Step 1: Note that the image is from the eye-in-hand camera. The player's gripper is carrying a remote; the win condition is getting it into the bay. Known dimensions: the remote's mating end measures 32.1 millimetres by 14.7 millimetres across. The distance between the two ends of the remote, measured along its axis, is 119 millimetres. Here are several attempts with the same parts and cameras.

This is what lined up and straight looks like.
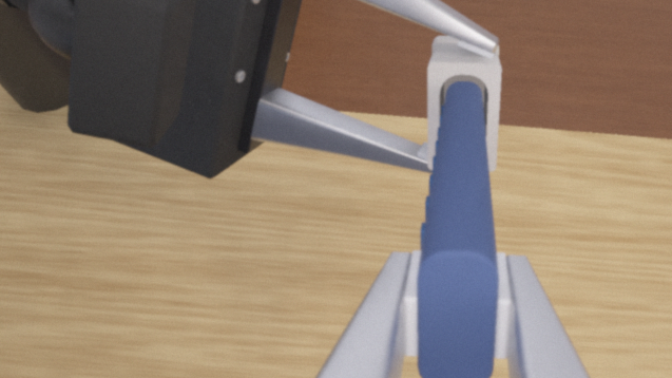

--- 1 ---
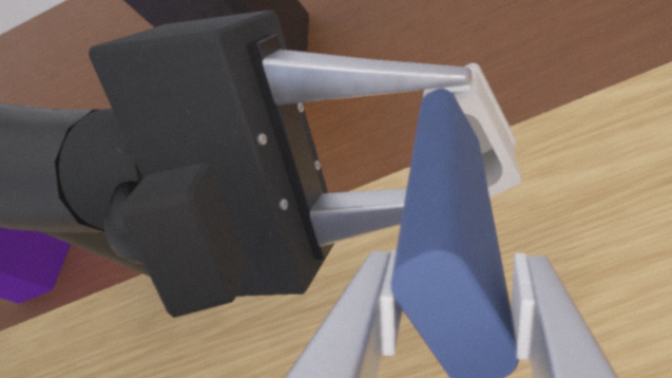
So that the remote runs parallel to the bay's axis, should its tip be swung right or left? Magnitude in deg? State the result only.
2.6 degrees right
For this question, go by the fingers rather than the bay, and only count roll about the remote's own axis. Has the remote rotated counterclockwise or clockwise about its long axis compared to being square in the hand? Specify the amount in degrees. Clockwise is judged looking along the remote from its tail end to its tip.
29.4 degrees counterclockwise
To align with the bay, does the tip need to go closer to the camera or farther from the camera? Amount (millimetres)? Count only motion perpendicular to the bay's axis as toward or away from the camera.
15 mm farther
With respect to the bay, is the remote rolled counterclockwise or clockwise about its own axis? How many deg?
0.9 degrees counterclockwise
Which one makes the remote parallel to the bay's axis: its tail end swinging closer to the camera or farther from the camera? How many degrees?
1.5 degrees farther
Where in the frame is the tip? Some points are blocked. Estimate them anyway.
(450,125)
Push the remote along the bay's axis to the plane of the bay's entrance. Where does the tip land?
(451,118)
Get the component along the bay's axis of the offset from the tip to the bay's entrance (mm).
8

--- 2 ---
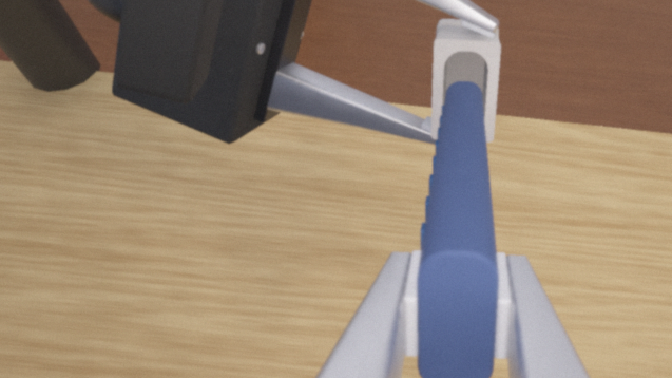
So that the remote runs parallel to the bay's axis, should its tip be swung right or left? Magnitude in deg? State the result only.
0.0 degrees
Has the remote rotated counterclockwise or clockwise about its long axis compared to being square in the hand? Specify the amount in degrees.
0.0 degrees
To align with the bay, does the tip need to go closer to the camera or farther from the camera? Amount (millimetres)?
5 mm closer
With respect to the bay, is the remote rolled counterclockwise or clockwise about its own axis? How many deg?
1.4 degrees counterclockwise
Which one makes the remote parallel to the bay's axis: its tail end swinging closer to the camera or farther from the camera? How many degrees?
0.0 degrees
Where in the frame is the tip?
(463,119)
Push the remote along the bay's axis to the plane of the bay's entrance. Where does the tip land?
(463,103)
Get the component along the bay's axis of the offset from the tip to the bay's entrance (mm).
22

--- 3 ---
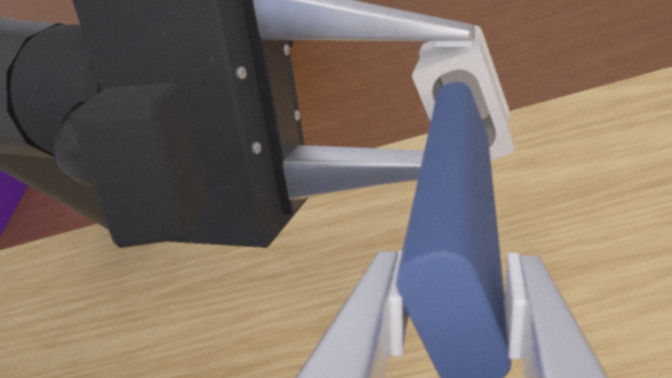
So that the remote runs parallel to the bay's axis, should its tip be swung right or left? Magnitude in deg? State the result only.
0.1 degrees right
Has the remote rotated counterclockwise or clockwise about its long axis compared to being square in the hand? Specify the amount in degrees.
21.3 degrees counterclockwise
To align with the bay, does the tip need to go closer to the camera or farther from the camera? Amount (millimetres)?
2 mm closer
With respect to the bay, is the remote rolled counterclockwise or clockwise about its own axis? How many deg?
0.0 degrees
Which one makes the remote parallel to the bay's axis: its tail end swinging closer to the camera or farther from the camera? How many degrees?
0.2 degrees farther
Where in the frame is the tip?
(462,119)
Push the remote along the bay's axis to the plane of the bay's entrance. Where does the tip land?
(462,118)
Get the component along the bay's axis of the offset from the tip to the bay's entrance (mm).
1

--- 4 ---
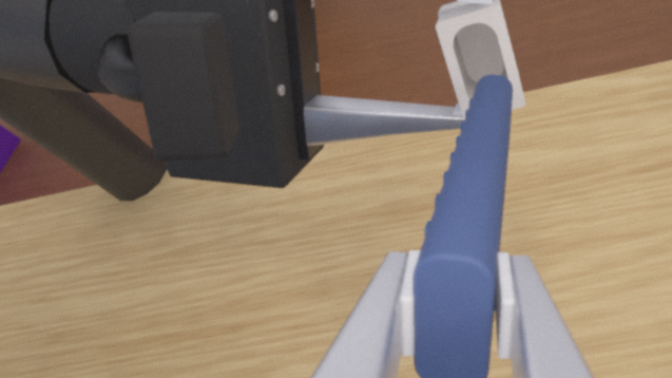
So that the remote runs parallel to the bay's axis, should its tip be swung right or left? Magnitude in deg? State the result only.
6.3 degrees left
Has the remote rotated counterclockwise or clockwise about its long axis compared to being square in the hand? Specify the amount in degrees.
0.1 degrees counterclockwise
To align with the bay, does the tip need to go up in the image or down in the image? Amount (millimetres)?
14 mm up
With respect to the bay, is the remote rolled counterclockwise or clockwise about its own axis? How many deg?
17.8 degrees clockwise
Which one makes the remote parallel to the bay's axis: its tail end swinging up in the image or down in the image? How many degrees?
1.6 degrees up
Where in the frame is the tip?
(493,113)
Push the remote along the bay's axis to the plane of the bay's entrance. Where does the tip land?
(490,97)
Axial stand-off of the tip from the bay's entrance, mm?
Hard to tell when looking along the axis: roughly 16 to 39 mm. A look from the side would help.
